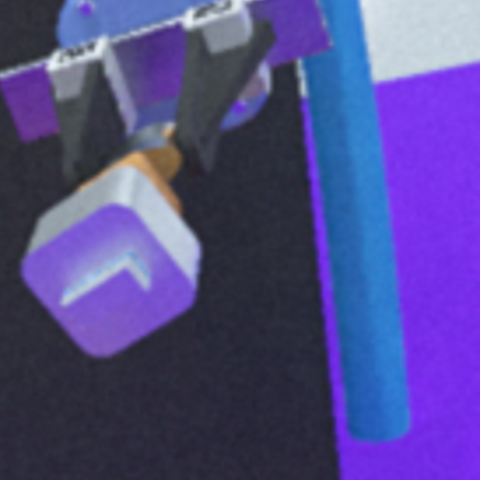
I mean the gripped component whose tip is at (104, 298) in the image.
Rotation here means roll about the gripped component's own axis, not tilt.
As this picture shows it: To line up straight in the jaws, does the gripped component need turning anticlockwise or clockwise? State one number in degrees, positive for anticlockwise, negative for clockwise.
-17
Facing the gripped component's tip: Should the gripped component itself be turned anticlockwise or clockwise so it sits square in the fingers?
clockwise
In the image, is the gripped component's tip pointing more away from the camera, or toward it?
toward
